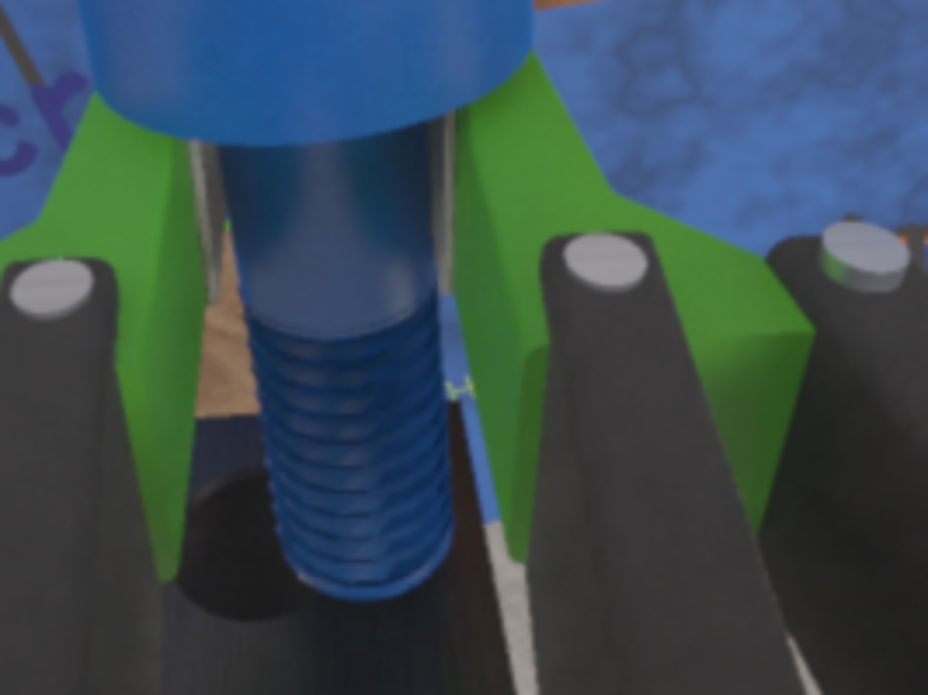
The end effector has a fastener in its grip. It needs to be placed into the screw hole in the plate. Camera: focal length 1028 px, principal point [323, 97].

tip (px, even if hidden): [366, 528]
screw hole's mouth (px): [258, 537]
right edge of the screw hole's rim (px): [348, 526]
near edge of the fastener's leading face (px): [377, 597]
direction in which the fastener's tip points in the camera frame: [0.10, 0.90, 0.43]
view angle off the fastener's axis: 41.6°
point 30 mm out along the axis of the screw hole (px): [230, 339]
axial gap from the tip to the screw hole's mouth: 2.4 mm
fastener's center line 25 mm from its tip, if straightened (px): [355, 361]
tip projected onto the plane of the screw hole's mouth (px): [367, 542]

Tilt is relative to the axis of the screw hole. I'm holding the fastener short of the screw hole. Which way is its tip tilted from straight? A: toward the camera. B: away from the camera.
A

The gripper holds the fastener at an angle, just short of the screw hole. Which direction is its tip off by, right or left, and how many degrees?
Right, 1.6 degrees

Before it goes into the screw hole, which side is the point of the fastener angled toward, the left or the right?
It's angled toward the right.

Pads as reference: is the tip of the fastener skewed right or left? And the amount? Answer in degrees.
3.3° right

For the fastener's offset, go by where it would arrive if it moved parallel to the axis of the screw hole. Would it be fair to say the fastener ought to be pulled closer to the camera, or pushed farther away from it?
pushed

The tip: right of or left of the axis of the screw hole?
right

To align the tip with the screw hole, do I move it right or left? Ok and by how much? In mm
12.3 mm left
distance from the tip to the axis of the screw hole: 12.5 mm
